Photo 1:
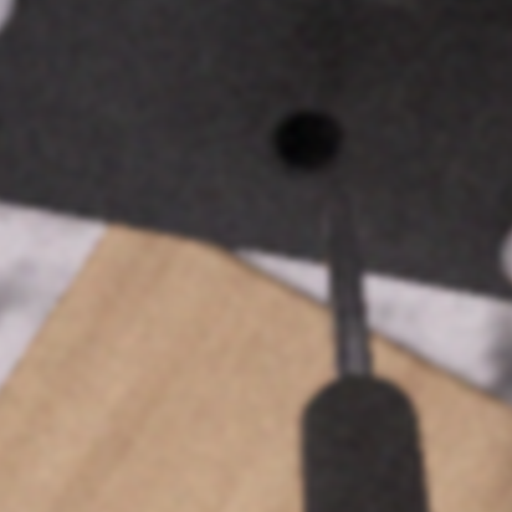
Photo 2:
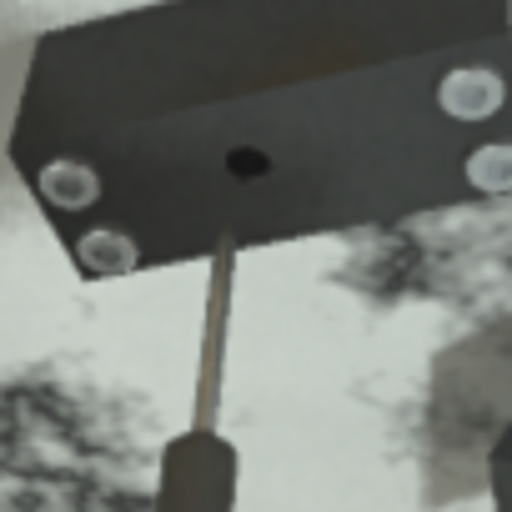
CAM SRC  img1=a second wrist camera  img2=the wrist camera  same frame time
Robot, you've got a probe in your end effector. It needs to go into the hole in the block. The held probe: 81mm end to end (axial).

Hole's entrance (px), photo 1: [307, 144]
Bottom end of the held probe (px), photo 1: [337, 188]
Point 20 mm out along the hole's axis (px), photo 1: [314, 286]
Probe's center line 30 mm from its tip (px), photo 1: [359, 430]
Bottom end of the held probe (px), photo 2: [228, 225]
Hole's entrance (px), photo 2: [246, 166]
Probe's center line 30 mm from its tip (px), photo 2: [200, 458]
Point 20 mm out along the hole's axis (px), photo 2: [231, 304]
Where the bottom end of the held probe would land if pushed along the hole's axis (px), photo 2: [233, 175]
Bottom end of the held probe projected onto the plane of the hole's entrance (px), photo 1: [334, 138]
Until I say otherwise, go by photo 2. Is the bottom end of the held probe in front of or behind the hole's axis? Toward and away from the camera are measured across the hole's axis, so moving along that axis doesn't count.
Behind
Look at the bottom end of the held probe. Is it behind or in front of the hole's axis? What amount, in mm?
Behind, 1.5 mm
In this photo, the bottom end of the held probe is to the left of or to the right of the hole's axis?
Left
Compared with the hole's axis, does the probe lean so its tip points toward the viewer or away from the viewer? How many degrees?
Toward, 1°
